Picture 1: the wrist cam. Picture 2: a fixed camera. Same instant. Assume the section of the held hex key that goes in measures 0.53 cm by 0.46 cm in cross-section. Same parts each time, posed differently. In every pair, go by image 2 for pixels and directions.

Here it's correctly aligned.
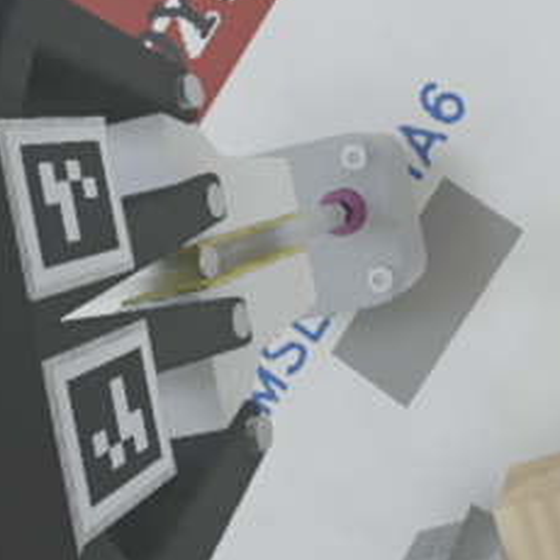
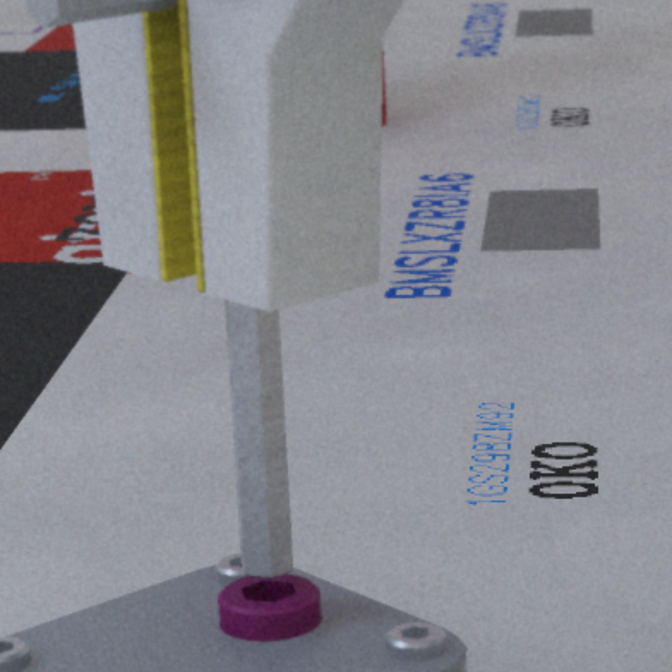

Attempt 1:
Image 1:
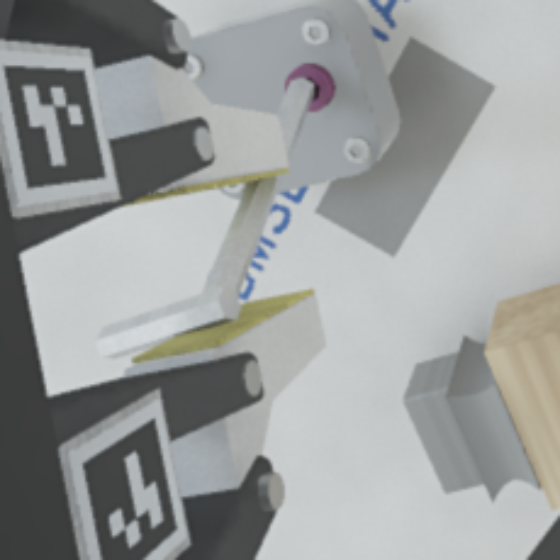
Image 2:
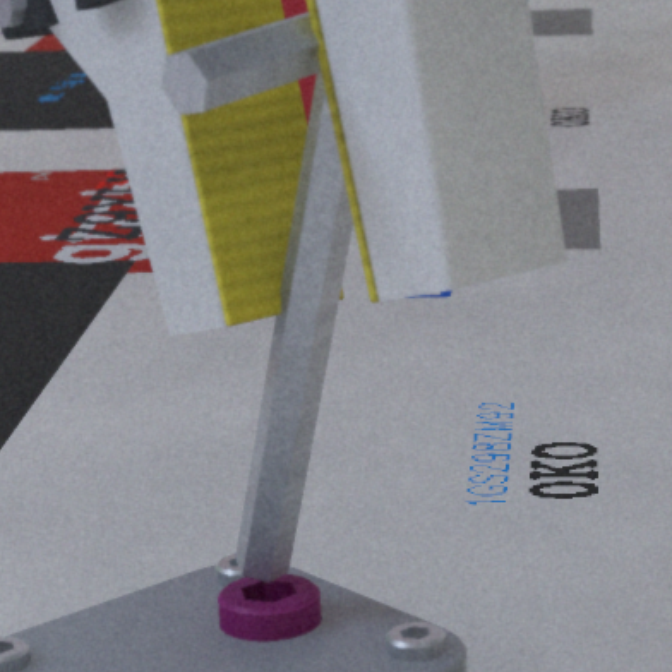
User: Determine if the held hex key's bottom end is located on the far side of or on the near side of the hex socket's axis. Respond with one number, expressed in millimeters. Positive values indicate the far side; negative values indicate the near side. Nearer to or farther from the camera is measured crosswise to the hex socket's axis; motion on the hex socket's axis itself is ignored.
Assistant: +1.0

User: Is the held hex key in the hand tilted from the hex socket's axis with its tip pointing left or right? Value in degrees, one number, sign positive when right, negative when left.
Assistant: -11
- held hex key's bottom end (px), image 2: (261, 567)
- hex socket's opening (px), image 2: (268, 591)
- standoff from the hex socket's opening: 2.1 mm

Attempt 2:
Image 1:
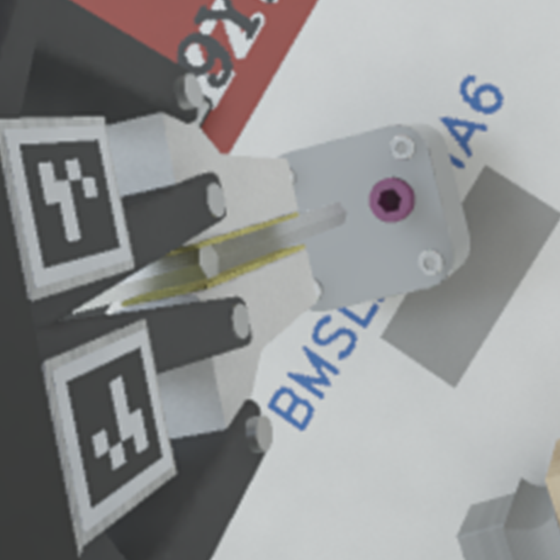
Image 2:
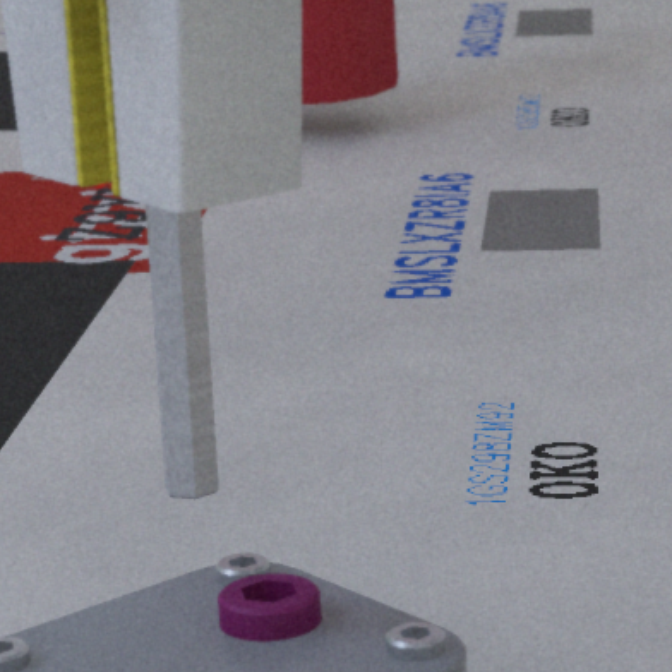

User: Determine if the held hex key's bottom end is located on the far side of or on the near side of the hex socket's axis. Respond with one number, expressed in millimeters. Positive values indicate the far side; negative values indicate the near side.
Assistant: -4.4

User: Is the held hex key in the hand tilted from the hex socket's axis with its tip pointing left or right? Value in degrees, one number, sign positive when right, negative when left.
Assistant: 0
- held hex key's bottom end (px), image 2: (192, 491)
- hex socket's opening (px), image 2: (268, 591)
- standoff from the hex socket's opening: 12.2 mm

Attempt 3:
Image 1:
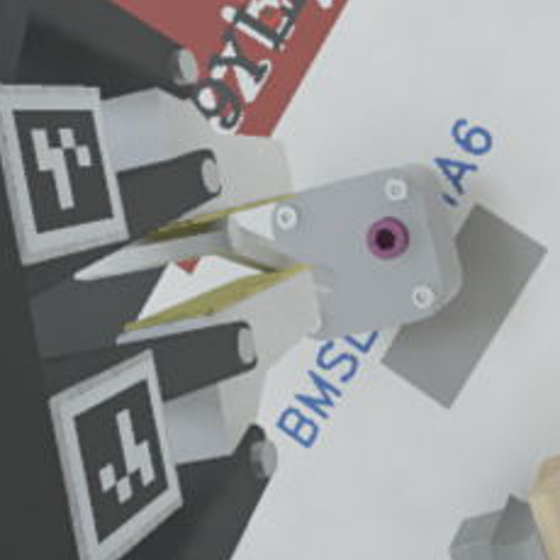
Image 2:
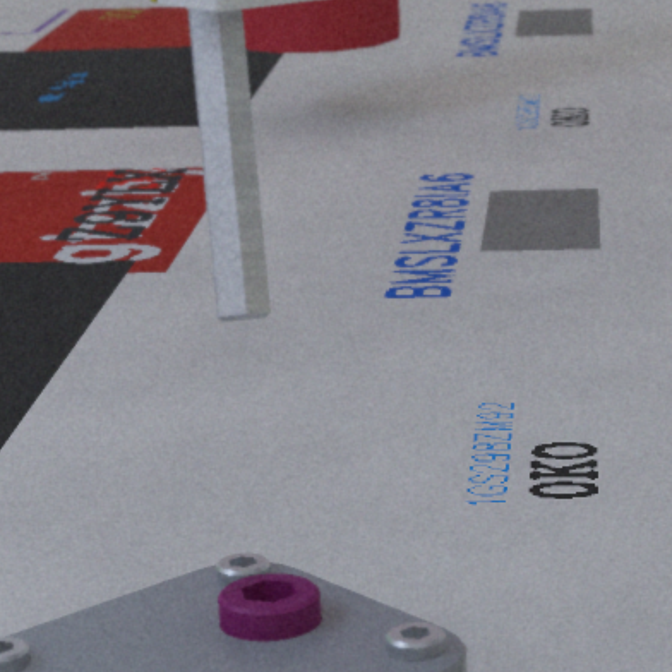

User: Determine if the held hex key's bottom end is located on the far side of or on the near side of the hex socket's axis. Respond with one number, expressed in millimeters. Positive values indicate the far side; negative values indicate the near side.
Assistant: -4.6

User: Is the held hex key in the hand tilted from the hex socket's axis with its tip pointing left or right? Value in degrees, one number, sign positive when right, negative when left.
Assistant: +2
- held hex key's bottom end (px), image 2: (244, 319)
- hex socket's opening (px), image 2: (268, 591)
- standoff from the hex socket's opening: 28.3 mm

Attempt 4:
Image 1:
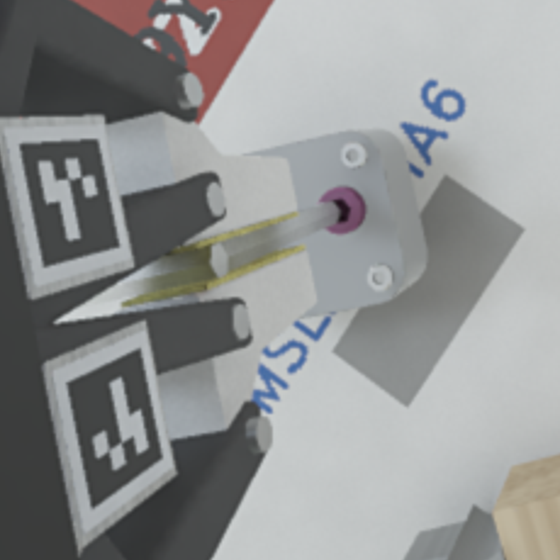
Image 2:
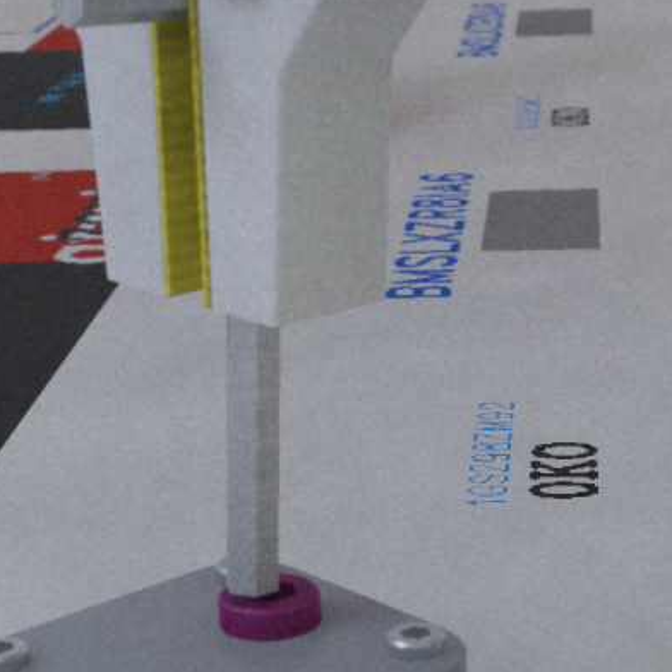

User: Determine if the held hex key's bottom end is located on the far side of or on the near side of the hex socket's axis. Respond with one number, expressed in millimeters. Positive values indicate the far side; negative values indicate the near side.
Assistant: -1.1

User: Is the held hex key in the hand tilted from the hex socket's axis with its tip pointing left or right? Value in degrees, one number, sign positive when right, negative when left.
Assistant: -4
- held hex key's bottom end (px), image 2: (251, 590)
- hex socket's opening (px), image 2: (268, 591)
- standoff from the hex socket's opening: 0.6 mm
